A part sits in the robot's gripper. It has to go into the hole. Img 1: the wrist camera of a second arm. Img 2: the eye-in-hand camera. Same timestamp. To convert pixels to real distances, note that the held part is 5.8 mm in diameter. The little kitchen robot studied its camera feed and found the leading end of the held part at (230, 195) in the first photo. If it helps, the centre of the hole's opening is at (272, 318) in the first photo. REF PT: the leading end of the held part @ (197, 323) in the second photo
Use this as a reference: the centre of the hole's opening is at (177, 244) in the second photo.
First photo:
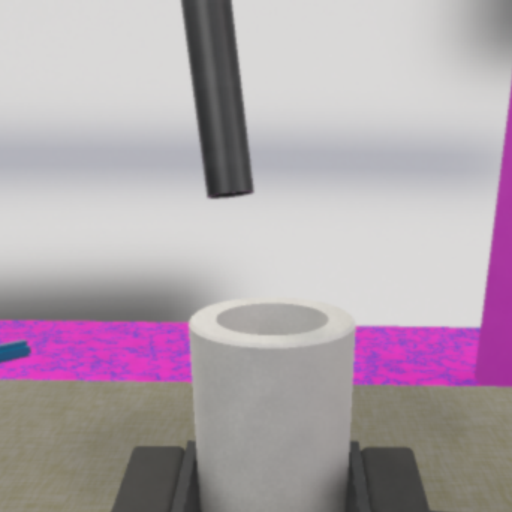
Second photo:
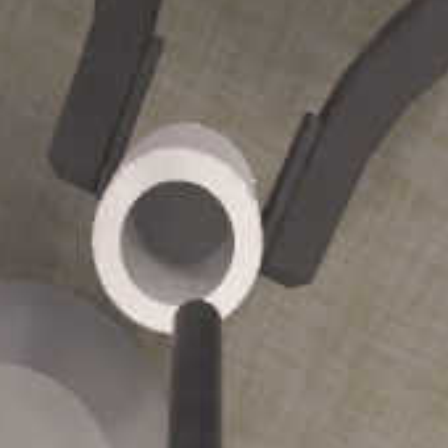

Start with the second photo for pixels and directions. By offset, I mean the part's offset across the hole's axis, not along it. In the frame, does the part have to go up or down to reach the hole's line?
It has to go up in the frame.
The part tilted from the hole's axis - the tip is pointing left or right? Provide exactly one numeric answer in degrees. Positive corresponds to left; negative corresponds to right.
1
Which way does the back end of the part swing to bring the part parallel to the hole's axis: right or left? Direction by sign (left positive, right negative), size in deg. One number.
1
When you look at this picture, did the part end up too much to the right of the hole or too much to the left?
right
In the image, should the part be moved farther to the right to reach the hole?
No
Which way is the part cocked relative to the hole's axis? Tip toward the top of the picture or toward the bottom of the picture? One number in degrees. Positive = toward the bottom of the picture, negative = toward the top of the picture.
-15
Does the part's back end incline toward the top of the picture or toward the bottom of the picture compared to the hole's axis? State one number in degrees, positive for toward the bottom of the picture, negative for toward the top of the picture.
15
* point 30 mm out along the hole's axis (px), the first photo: (270, 32)
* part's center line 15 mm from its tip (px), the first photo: (213, 54)
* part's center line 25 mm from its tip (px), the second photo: (195, 439)
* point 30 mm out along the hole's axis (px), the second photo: (168, 291)
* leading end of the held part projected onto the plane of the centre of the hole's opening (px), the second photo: (199, 300)
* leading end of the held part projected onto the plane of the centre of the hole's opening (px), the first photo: (234, 307)
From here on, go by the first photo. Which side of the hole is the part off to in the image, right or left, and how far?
Left, 4.8 mm
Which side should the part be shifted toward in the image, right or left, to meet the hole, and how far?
Right, 4.8 mm
